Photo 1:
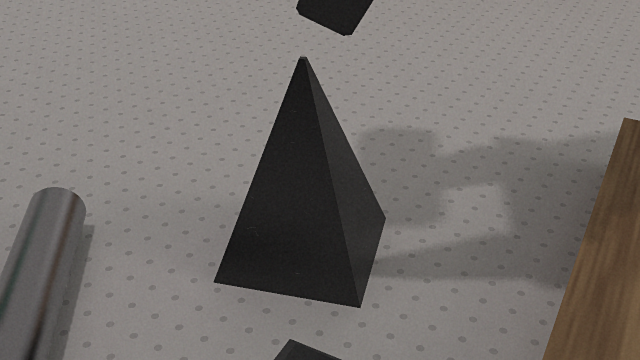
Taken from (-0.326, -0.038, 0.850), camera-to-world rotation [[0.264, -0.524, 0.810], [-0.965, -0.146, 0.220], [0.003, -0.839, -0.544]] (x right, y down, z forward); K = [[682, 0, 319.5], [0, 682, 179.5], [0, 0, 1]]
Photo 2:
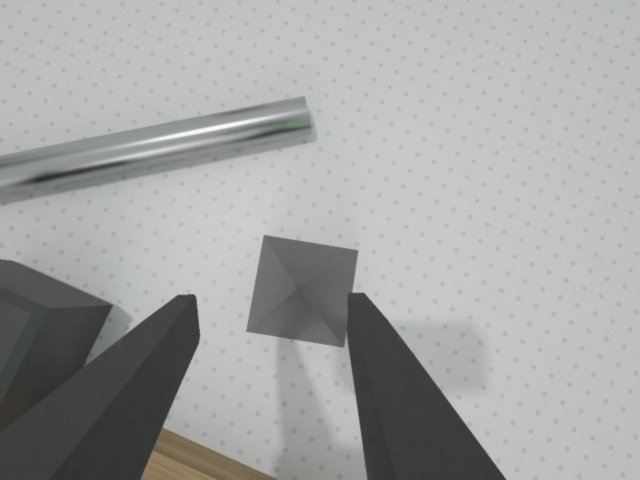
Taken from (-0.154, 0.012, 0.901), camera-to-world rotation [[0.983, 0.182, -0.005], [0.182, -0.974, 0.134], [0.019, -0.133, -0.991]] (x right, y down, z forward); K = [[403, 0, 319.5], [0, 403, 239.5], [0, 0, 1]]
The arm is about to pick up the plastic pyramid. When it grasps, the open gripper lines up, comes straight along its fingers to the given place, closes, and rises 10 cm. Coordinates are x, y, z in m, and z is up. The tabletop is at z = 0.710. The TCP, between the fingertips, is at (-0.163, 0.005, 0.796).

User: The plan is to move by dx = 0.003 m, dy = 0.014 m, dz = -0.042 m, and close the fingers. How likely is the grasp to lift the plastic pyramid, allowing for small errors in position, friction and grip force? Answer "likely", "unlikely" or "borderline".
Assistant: likely

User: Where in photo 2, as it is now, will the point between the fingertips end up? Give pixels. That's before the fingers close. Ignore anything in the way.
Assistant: (300, 273)

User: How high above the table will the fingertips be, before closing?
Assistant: 0.044 m

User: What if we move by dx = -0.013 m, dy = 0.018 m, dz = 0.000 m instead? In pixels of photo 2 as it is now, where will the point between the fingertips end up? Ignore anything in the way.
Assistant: (237, 236)

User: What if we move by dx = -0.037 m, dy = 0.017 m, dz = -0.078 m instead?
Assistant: (215, 253)
